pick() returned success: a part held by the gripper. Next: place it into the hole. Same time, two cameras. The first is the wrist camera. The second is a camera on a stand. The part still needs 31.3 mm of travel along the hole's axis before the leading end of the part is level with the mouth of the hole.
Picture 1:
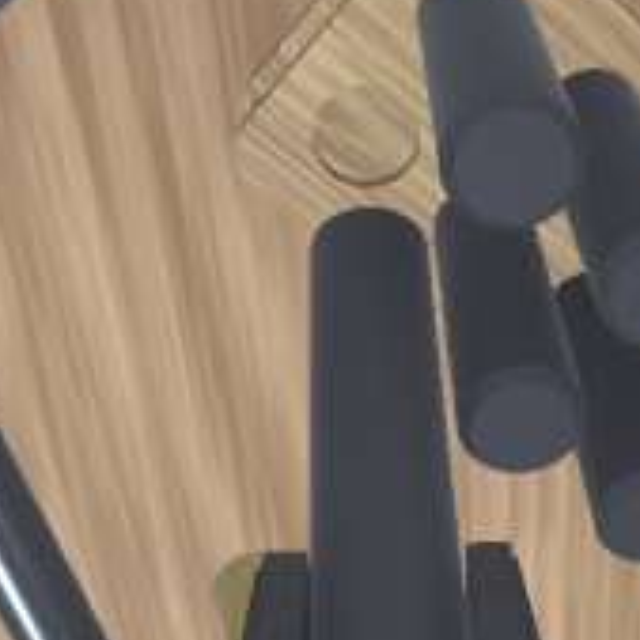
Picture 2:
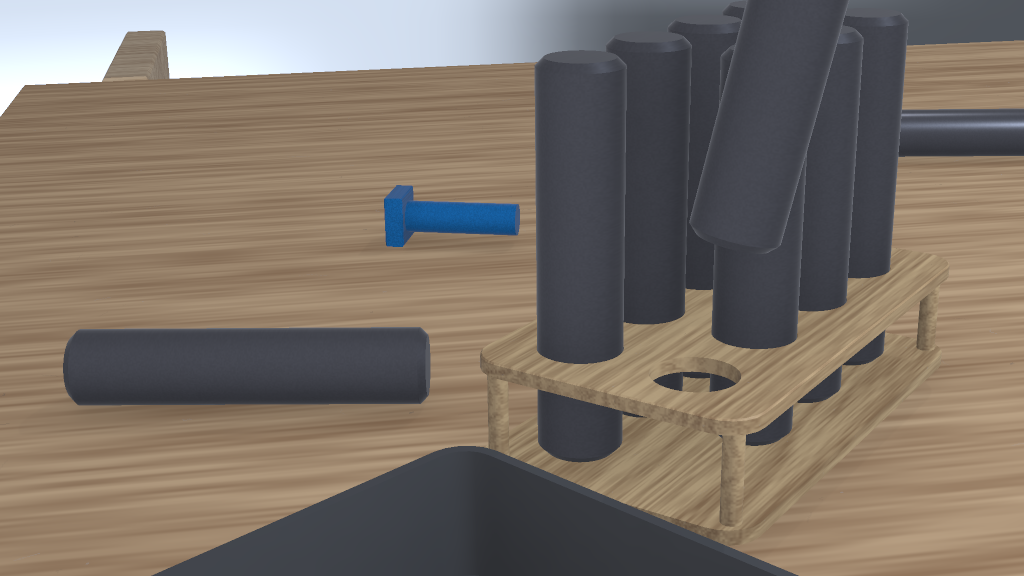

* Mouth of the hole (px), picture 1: (366, 137)
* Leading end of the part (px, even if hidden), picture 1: (368, 246)
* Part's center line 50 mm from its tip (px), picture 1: (380, 467)
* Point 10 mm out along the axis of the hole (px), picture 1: (366, 158)
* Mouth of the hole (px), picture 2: (694, 374)
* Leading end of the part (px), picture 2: (732, 241)
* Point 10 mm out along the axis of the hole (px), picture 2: (696, 333)
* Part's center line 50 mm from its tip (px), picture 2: (792, 17)
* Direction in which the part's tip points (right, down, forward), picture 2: [-0.21, 0.94, 0.28]
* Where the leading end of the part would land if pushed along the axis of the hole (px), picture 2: (727, 372)
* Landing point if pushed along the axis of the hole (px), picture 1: (367, 174)

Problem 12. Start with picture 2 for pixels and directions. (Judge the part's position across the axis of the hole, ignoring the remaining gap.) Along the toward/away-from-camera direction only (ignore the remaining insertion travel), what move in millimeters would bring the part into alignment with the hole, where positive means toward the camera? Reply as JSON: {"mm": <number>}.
{"mm": 1.9}

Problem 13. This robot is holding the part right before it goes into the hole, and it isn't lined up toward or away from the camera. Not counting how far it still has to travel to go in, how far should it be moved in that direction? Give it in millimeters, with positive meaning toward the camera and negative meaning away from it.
+1.9 mm

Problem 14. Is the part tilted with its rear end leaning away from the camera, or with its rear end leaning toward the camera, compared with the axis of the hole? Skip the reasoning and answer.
Away

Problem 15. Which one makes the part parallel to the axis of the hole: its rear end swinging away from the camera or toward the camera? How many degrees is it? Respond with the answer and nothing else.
Toward, 5 deg

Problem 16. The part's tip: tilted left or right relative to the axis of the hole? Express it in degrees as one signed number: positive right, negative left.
-13
